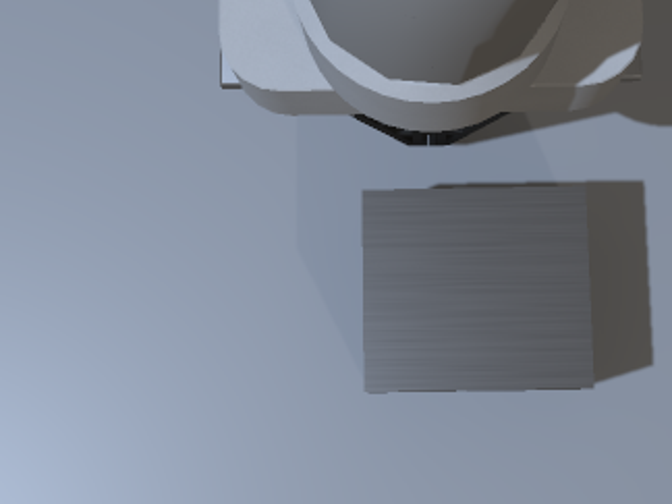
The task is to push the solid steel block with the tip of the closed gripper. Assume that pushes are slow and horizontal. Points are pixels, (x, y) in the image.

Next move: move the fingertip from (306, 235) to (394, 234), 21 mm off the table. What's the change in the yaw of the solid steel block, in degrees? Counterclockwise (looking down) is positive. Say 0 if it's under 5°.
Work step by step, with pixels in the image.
In the image, it goes mostly right.
The center of mass is at (473, 293).
The push's line passes above the center of mass.
Pushing right, above the center of mass, turns it clockwise.
Answer: -12
